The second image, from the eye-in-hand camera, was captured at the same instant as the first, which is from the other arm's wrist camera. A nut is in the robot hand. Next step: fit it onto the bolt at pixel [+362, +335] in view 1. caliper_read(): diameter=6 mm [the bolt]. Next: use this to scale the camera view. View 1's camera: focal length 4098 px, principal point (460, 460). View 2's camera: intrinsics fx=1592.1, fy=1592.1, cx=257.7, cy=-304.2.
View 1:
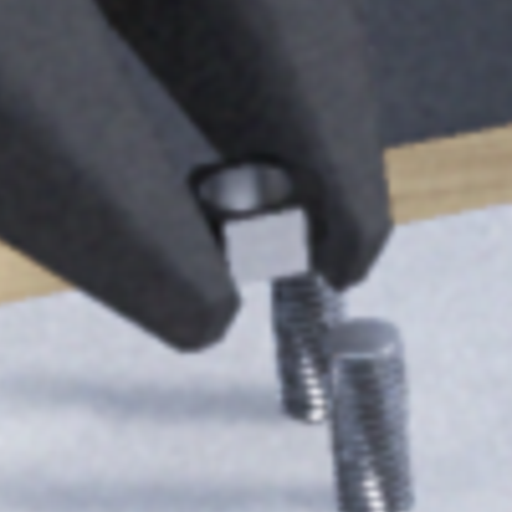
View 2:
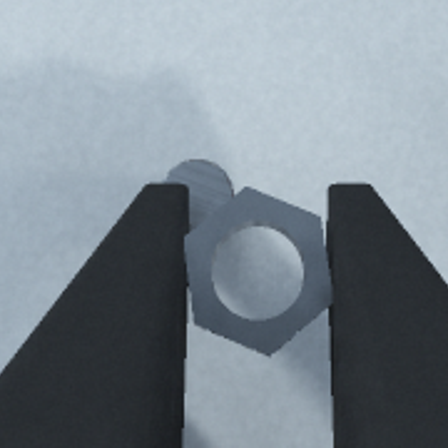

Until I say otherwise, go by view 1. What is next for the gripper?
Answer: Move the nut 0.0072 m right and 0.0022 m toward the camera. Then guide it straight on.
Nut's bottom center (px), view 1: (253, 251)
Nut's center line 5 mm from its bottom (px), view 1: (247, 188)
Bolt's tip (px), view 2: (195, 197)
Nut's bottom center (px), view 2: (258, 274)
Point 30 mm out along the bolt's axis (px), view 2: (177, 142)
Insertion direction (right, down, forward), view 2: [0.00, 0.40, 0.92]
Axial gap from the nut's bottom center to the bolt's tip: 0.0063 m
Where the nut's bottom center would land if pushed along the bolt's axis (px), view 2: (258, 279)
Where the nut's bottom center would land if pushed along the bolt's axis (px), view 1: (260, 329)
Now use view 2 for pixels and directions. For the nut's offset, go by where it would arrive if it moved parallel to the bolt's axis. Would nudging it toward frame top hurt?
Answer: No
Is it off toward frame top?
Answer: No
